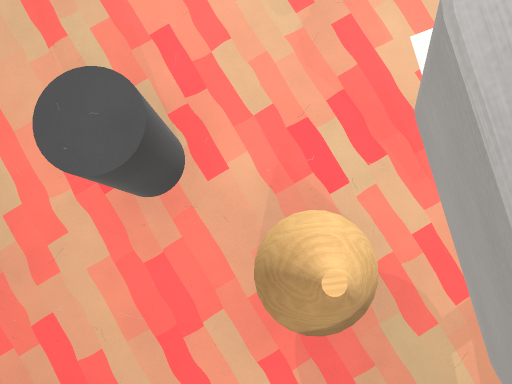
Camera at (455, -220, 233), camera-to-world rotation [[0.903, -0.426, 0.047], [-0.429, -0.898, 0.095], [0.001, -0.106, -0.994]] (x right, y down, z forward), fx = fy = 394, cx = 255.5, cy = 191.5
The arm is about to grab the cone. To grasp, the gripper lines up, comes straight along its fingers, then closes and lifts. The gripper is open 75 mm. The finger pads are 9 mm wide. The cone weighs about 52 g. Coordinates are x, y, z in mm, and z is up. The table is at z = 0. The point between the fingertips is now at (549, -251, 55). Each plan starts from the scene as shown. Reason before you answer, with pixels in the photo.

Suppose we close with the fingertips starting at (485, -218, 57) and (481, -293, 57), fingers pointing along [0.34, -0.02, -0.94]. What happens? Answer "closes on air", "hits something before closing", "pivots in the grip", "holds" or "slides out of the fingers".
Open fingertips: (313, 201) and (383, 362)
Their height above the table: 57 mm
Way in: clear.
Between the pads: nothing. They close 2 mm short of it.
Answer: closes on air

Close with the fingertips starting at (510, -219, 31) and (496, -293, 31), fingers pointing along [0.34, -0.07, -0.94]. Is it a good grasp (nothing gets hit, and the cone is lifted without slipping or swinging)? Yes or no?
Open fingertips: (351, 186) and (393, 332)
Their height above the table: 31 mm
Way in: clear.
Between the pads: nothing. They close 2 mm to the side of it.
Answer: No
